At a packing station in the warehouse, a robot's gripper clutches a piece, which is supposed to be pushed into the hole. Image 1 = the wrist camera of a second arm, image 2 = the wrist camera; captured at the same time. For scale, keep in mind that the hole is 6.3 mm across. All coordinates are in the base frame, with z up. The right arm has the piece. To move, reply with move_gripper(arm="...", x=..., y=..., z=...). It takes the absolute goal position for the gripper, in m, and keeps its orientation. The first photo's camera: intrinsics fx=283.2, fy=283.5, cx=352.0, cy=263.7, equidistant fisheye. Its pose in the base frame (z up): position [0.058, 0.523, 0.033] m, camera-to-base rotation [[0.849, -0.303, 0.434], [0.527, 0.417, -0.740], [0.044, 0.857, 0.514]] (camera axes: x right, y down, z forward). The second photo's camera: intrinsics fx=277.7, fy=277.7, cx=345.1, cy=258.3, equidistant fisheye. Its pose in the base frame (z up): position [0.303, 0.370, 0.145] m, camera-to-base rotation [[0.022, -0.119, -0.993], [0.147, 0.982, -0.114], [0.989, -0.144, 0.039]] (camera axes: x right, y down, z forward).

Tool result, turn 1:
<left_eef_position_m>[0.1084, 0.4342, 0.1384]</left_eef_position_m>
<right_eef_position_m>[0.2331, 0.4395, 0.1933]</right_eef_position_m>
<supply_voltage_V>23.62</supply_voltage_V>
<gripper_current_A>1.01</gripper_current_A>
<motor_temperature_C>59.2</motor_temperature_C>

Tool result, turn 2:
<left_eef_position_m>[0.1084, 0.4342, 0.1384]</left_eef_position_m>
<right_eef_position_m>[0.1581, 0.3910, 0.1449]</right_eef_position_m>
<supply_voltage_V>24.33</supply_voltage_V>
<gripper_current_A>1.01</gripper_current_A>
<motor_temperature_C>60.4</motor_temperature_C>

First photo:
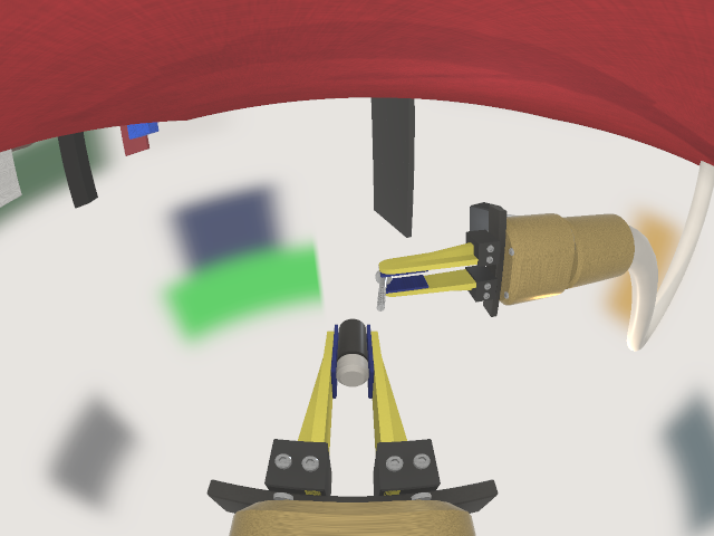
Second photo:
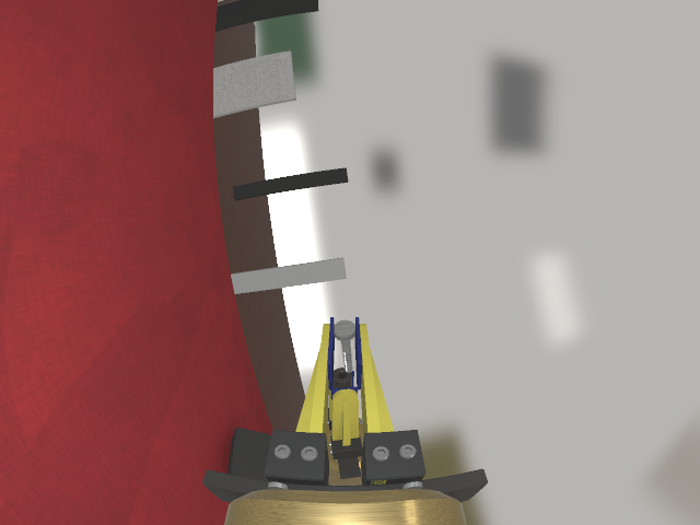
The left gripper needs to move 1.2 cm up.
move_gripper(arm="left", x=0.1084, y=0.4342, z=0.1504)
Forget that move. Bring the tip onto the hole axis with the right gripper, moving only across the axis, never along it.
move_gripper(arm="right", x=0.1439, y=0.3819, z=0.1421)
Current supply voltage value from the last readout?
24.33 V
